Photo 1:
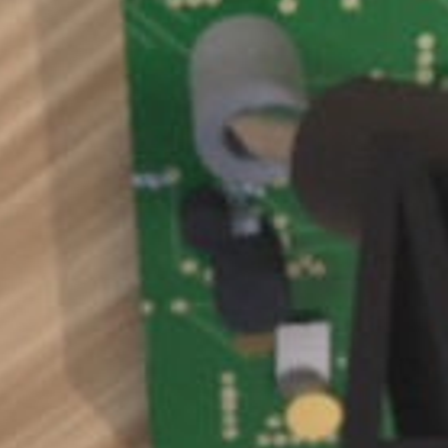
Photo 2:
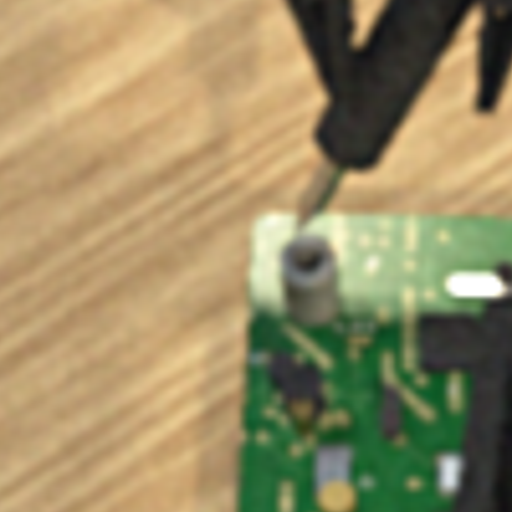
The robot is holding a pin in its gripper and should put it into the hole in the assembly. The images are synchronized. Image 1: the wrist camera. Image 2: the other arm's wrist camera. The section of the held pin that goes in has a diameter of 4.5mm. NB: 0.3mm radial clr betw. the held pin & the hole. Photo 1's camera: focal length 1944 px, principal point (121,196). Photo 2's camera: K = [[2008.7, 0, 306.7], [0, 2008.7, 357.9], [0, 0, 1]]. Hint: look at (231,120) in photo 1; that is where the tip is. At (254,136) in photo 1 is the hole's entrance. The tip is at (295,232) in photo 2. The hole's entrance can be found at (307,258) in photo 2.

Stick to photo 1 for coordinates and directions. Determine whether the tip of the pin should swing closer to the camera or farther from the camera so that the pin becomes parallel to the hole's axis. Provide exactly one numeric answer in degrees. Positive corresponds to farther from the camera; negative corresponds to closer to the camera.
-15
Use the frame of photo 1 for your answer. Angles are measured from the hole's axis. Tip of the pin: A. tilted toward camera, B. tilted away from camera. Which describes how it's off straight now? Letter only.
B
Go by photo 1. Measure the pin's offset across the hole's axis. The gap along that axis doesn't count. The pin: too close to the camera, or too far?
Too close
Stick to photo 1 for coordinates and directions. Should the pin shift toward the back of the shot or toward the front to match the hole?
Toward the back
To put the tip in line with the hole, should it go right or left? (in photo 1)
right
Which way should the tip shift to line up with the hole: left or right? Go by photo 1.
right
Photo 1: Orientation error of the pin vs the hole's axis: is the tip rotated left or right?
left
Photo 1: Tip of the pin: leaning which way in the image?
Left
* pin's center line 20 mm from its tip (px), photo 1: (363,157)
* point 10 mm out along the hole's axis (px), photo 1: (263,197)
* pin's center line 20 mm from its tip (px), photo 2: (347,143)
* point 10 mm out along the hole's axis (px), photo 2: (304,226)
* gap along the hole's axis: 3 mm
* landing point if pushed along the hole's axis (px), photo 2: (296,241)
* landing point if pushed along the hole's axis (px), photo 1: (229,105)
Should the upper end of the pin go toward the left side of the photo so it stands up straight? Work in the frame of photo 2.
Yes
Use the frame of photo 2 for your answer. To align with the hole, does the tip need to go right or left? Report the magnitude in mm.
2 mm right
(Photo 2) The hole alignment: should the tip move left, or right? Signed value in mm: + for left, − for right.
-2
